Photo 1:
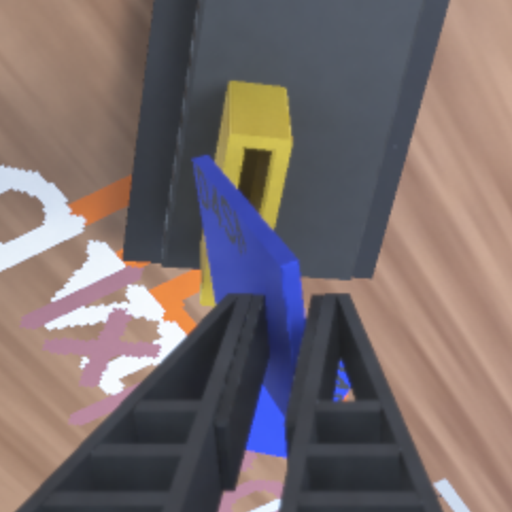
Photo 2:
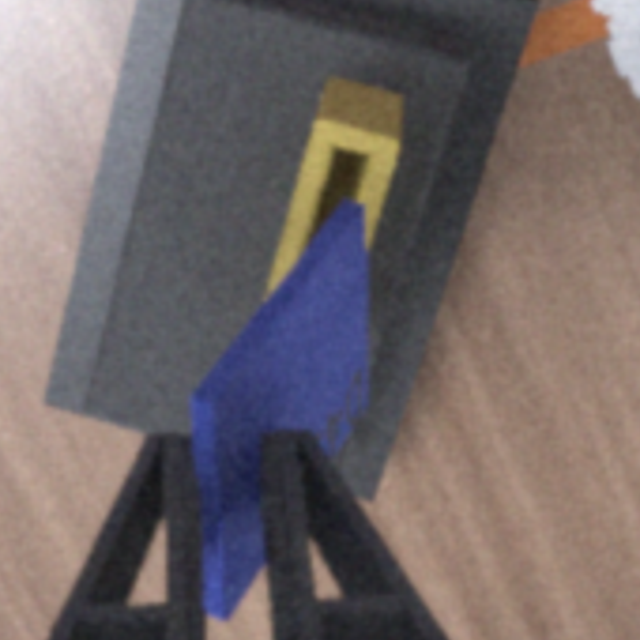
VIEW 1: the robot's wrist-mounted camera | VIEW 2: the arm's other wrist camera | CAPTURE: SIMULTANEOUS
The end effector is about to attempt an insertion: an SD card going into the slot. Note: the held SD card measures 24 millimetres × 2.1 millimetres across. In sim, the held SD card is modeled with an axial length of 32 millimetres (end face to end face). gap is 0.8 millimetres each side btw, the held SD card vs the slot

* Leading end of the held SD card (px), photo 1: (212, 236)
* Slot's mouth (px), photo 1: (244, 226)
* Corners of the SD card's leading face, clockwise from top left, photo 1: (191, 158), (207, 154), (230, 309), (216, 313)
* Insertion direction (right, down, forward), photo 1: [-0.18, -0.54, 0.82]
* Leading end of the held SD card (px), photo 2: (357, 304)
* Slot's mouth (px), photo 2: (318, 265)
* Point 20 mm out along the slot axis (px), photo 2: (300, 359)
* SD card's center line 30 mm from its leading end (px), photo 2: (219, 500)
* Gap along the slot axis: 4 mm
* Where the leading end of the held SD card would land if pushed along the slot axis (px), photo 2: (359, 286)
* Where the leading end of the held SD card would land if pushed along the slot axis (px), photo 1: (212, 217)
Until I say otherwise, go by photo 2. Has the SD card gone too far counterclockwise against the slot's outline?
Yes
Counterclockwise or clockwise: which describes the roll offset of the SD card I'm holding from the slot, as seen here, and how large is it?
Counterclockwise, 14°.
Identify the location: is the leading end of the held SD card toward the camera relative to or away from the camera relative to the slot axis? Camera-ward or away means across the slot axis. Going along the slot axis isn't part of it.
Away
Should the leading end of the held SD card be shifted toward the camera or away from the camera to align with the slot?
Toward
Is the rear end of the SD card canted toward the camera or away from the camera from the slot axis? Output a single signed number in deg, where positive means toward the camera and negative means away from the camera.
-13
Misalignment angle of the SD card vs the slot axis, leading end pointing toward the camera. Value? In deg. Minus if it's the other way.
13
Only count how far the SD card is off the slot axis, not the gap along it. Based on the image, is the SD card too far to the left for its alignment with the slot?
No
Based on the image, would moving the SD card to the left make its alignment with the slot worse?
No
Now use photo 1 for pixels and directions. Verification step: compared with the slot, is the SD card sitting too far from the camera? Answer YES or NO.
NO
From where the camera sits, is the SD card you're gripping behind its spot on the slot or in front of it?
In front
